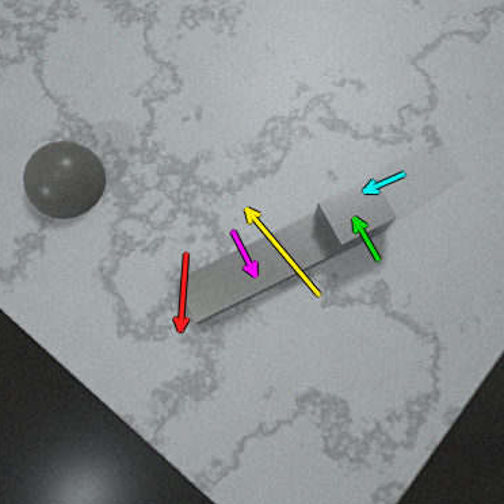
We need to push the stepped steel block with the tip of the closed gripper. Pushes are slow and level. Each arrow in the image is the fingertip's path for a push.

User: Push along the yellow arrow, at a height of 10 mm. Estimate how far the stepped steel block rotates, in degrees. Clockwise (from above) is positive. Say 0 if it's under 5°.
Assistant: 46
